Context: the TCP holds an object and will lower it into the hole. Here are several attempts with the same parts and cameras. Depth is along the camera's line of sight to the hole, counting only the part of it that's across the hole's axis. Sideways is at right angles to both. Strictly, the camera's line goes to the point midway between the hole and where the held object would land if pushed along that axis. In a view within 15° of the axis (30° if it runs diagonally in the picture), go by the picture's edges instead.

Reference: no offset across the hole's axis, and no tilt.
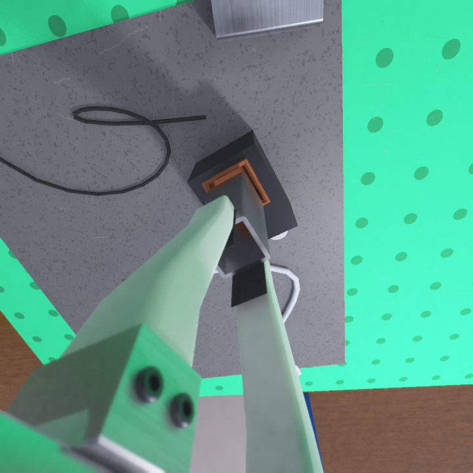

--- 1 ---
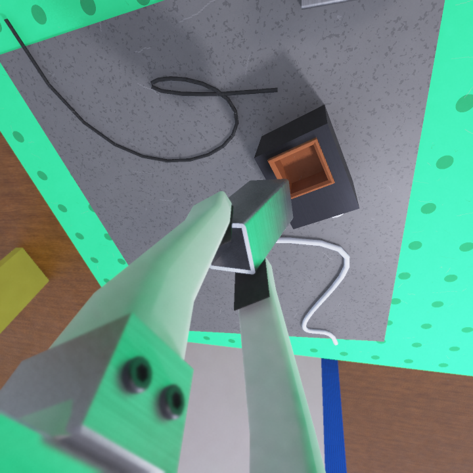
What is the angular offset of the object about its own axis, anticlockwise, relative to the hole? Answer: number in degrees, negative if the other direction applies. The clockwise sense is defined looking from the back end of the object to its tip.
-15
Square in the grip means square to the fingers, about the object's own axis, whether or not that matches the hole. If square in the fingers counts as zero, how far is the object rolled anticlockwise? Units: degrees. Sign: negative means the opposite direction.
-15
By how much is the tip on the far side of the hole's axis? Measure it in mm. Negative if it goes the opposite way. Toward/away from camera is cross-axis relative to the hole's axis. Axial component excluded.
7.7
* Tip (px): [270, 200]

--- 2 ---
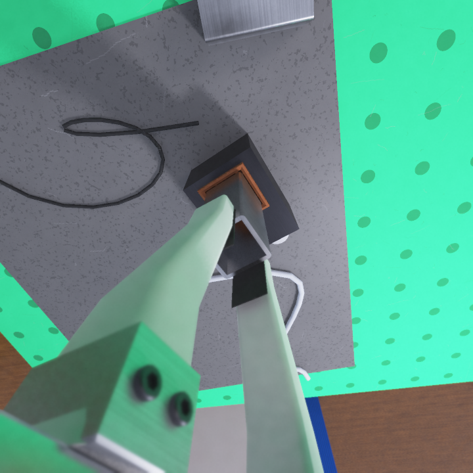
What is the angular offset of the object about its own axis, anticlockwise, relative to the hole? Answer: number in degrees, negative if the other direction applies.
0
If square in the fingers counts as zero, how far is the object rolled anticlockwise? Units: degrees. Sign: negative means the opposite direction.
3
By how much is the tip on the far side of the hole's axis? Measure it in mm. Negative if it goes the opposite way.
-0.3
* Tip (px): [233, 198]

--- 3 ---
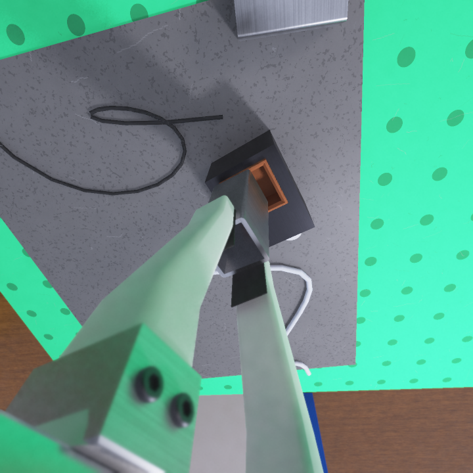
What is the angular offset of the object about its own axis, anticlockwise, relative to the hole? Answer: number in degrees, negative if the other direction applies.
0
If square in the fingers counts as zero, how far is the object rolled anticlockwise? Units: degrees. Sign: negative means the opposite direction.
0
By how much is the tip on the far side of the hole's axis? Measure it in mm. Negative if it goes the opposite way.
-1.9
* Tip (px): [240, 195]

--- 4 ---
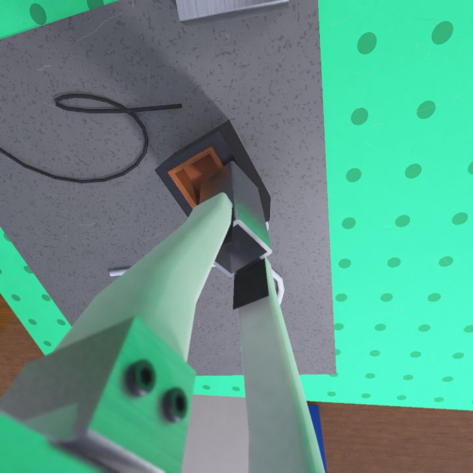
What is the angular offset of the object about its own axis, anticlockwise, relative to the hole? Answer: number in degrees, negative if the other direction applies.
9
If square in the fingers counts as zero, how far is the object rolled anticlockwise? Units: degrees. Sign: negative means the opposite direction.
10
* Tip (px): [229, 187]

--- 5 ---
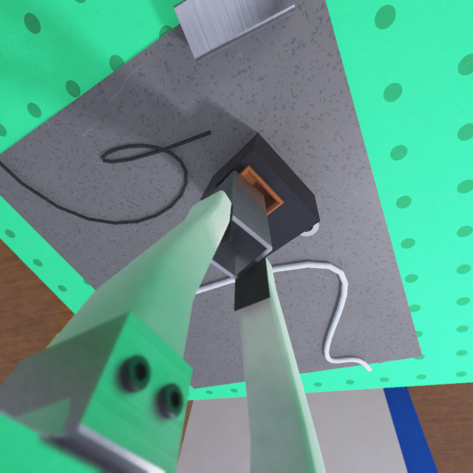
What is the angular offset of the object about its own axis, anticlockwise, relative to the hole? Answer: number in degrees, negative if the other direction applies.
2
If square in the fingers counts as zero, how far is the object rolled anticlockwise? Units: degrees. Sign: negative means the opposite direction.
18
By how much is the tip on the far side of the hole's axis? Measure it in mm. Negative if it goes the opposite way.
-3.4
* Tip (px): [236, 197]

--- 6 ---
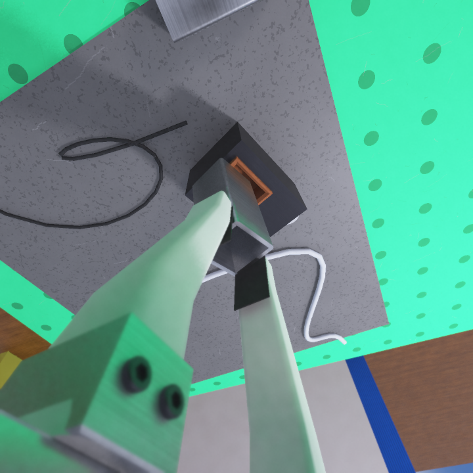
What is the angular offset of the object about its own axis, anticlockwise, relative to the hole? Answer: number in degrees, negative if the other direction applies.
1
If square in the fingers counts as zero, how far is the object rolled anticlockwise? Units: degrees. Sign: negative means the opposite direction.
15
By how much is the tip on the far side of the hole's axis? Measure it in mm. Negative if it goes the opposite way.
-9.0
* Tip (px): [221, 184]
